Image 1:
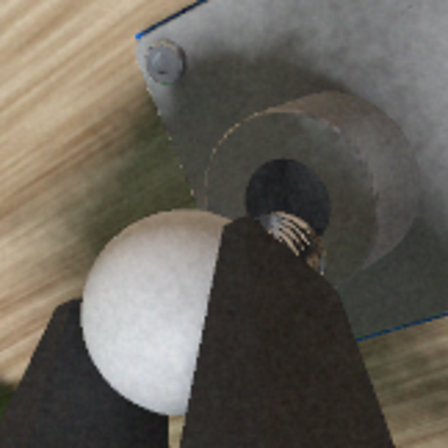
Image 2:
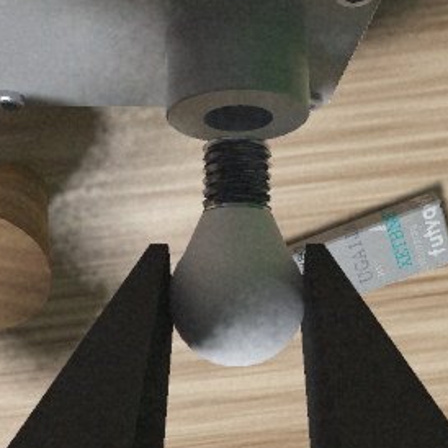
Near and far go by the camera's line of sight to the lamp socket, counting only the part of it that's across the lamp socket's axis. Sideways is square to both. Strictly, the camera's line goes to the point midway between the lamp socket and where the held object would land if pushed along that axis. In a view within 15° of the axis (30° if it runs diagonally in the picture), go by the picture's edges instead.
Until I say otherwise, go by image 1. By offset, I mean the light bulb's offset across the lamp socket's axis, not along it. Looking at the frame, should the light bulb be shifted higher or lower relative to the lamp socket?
Higher

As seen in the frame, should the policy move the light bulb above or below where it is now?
Above
